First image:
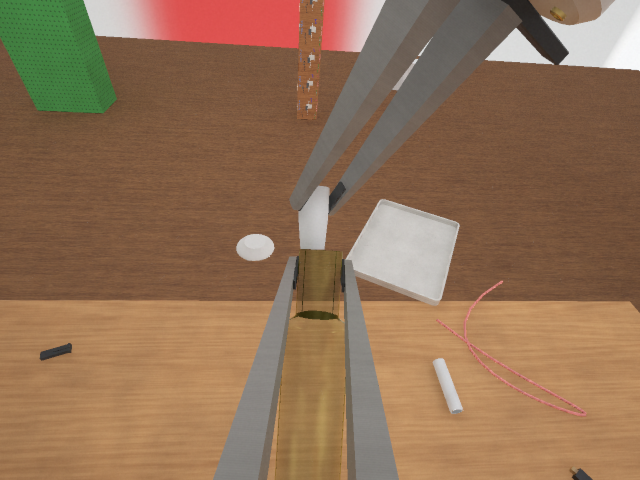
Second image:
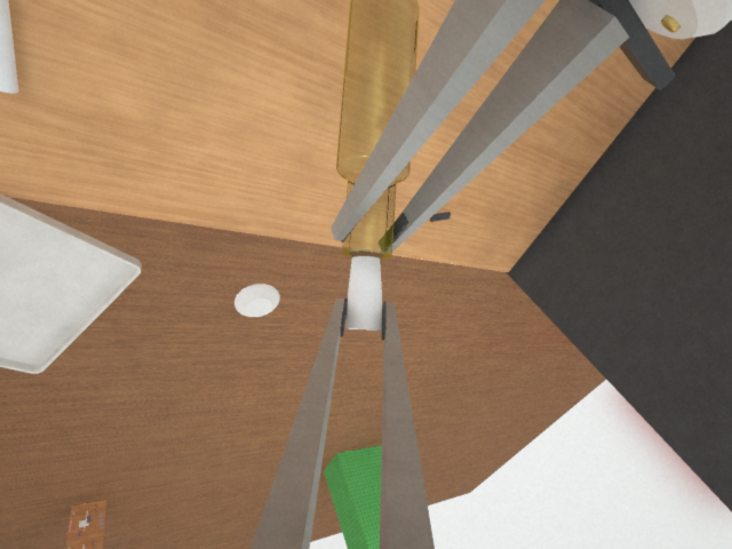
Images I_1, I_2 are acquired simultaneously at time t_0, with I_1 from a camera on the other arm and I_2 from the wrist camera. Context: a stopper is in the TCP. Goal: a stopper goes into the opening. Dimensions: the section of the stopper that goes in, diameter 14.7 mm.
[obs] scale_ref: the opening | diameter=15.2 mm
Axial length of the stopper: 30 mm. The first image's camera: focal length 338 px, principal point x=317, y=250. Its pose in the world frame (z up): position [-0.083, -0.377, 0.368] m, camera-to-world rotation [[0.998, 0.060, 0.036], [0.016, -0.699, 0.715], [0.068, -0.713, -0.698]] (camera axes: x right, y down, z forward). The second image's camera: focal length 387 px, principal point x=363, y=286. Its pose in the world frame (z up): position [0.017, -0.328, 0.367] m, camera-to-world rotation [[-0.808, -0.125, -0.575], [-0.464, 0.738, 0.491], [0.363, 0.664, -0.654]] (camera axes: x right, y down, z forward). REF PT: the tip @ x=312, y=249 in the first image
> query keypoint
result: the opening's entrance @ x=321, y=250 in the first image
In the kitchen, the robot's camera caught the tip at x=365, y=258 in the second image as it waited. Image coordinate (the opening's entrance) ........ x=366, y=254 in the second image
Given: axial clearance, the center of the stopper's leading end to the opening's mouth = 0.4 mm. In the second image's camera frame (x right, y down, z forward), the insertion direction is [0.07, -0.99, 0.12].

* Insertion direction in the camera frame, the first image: [-0.06, 1.00, -0.01]
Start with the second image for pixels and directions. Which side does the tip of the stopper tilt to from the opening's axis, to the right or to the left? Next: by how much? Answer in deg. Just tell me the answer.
Left, 2°
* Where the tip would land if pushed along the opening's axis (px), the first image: x=312, y=249
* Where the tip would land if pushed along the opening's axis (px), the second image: x=365, y=258
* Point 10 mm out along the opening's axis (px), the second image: x=365, y=278
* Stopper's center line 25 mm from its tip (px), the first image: x=313, y=199
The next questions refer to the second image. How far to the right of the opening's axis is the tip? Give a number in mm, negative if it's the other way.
-0.3
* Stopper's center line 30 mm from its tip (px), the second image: x=363, y=328
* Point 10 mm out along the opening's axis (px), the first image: x=322, y=229
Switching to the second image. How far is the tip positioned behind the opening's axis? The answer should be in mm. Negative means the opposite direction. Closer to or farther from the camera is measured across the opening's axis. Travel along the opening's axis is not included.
7.4
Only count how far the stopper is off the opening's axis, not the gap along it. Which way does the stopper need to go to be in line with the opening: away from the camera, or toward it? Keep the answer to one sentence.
It needs to go toward the camera.
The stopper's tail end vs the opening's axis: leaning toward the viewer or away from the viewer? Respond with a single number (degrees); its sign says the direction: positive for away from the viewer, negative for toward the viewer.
0
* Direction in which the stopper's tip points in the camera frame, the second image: [0.03, -0.99, 0.12]
